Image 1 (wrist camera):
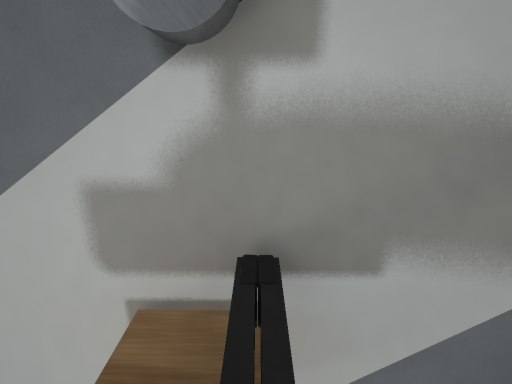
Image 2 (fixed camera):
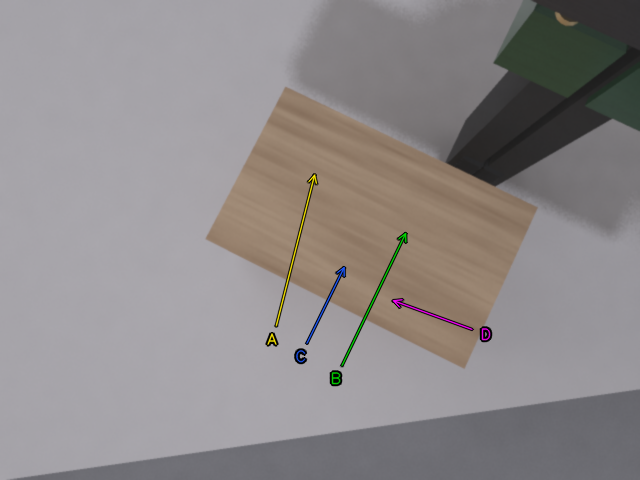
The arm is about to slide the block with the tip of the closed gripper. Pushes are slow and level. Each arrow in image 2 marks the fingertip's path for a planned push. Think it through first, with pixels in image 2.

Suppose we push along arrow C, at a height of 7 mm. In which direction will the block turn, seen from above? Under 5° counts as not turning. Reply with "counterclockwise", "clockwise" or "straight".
Center of mass: (362, 235)
Path: (306, 343) to (344, 267)
The line of the push goes through the center of mass.
That leaves almost no lever to turn it.
Answer: straight
